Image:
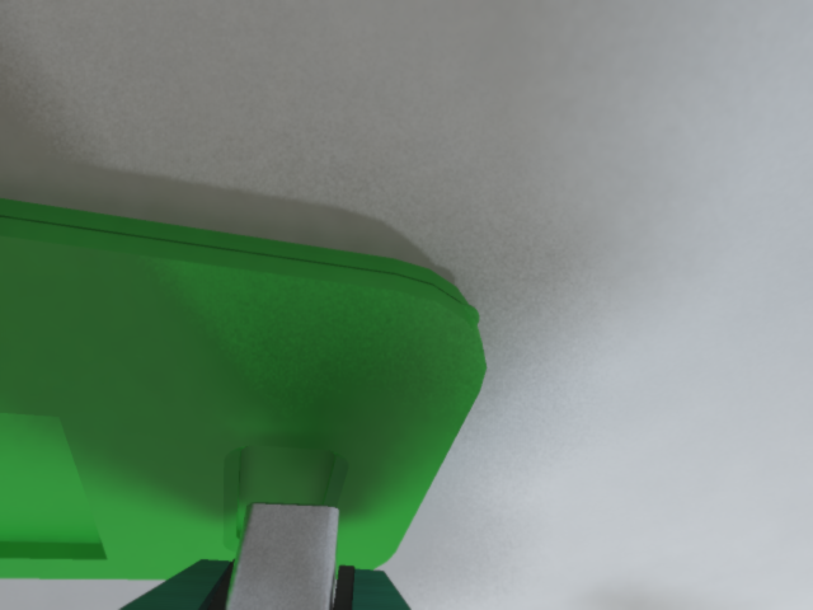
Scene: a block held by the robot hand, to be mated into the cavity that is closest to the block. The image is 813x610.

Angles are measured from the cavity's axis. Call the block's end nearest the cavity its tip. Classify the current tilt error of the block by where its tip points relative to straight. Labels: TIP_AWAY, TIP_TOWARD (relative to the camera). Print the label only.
TIP_TOWARD
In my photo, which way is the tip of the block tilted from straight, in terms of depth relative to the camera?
Toward the camera
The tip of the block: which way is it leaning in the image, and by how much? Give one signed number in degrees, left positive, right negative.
-3°
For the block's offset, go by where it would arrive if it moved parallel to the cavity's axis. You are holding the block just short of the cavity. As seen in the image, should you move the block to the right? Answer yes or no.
No
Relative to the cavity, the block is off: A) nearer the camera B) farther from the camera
A
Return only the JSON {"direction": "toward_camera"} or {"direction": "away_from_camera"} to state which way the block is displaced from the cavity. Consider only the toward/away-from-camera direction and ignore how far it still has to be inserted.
{"direction": "toward_camera"}
